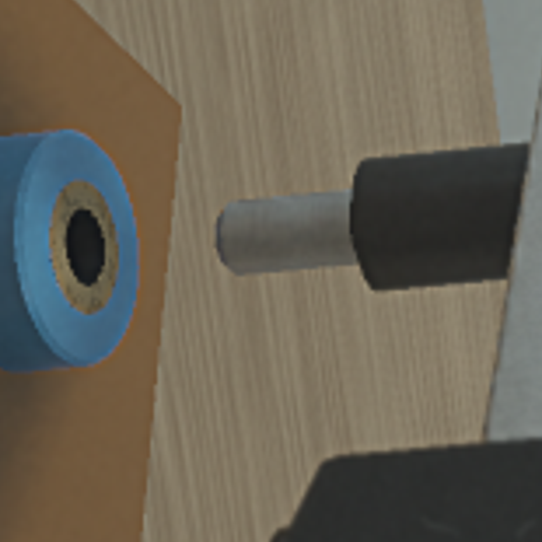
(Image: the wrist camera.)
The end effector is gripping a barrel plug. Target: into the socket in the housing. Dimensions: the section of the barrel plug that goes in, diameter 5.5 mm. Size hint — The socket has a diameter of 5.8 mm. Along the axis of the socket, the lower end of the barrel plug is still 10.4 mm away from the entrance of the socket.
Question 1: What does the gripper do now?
It's lined up and straight, so guide it straight in.
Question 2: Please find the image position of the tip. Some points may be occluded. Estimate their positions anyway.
(225, 239)
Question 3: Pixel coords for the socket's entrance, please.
(85, 247)
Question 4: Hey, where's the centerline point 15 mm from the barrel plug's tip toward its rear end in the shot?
(426, 219)
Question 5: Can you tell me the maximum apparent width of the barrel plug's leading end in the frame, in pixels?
52
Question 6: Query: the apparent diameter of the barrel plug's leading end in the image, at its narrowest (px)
21
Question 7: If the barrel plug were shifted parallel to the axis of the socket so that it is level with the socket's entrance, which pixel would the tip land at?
(88, 253)
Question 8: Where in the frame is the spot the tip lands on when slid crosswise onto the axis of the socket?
(222, 232)
